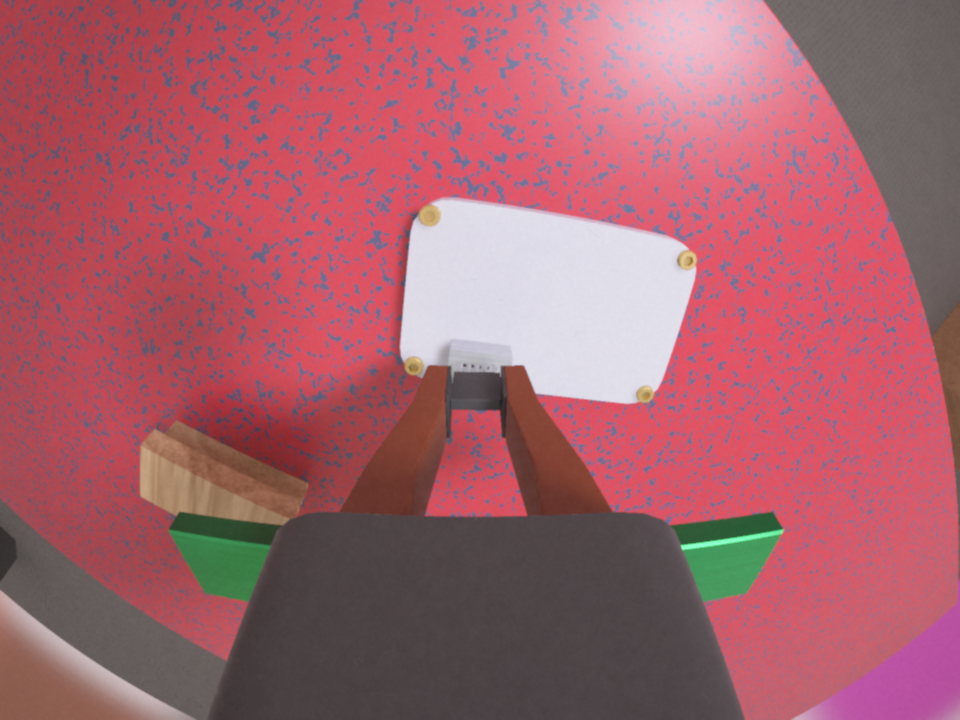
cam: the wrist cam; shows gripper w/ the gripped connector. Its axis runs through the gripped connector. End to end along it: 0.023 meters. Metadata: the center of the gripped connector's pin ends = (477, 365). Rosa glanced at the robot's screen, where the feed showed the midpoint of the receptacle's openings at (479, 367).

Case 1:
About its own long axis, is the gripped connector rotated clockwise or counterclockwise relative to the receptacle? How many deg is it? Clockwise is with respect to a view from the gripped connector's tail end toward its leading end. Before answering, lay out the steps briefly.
Across its leading end, its midline runs from (460, 364) to (495, 365)
Matched to the receptacle, that would run from (460, 362) to (495, 367)
So it's rolled about 8° counterclockwise
=> counterclockwise, 8°
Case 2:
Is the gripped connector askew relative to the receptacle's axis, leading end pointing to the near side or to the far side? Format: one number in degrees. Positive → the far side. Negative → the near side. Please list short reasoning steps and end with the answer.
If it were straight, the gripped connector would be seen about 28° from end-on
It's seen about 28° from end-on
Its tail end leans 28 - 28 = 0°
=> 0
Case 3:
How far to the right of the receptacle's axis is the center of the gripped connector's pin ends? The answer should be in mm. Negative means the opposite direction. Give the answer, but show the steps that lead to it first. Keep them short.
Leading end at (477, 365), receptacle at (479, 367)
Gap along the axis ≈ 6.9 mm
Pushed straight in, it lands at (477, 355)
Its miss has a component of 1.6 px left
Scale that way ≈ 3.04 px/mm
Offset = 1.6 / 3.04 = 0.5 mm
=> -0.5
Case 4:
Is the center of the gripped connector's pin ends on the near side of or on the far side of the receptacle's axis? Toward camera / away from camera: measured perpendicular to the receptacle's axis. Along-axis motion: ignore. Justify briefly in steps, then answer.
Leading end at (477, 365), receptacle at (479, 367)
Gap along the axis ≈ 6.9 mm
Pushed straight in, it lands at (477, 355)
Its miss has a component of 12.4 px to the near side
Scale that way ≈ 2.7 px/mm
Offset = 12.4 / 2.7 = 4.6 mm
=> near side
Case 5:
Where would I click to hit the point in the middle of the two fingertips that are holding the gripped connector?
(476, 385)
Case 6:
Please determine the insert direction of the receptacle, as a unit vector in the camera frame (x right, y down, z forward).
[0.00, -0.45, 0.89]
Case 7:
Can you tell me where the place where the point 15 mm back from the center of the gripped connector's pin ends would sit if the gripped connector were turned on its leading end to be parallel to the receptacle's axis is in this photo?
(478, 389)
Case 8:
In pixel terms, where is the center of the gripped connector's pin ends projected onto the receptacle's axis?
(479, 377)
